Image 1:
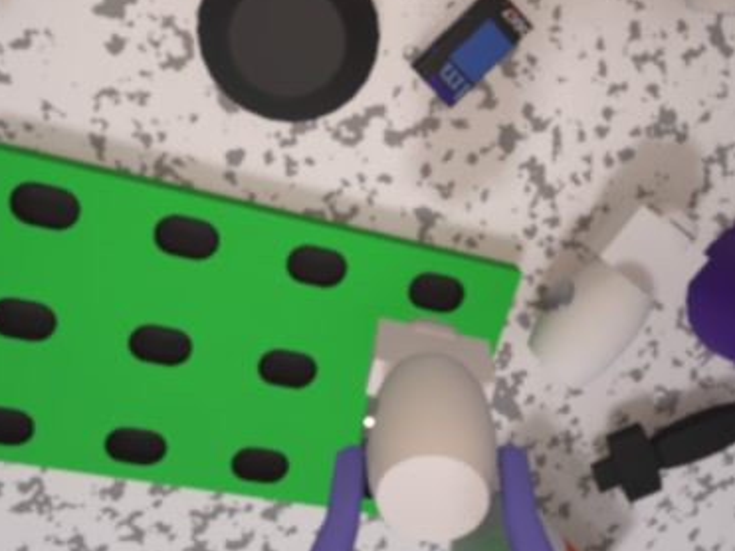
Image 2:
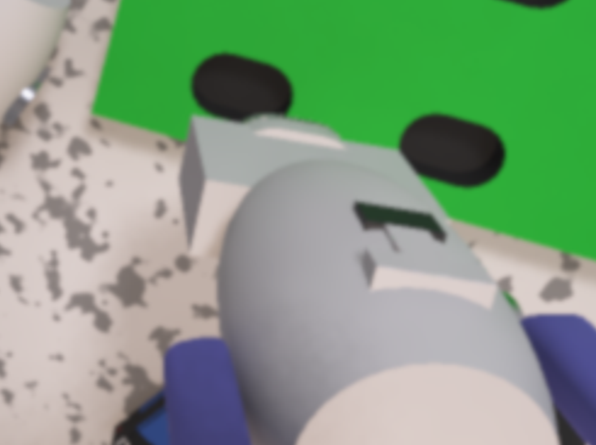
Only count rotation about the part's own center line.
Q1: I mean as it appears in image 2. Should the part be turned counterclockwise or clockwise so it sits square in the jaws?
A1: Counterclockwise
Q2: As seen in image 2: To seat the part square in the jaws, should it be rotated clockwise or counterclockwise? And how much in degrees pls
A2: 14° counterclockwise
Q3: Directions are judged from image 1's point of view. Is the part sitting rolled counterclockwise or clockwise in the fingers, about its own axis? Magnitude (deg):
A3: 14° clockwise
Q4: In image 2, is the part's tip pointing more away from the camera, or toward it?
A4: Away
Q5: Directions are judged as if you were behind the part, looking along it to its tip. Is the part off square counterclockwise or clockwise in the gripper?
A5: Clockwise
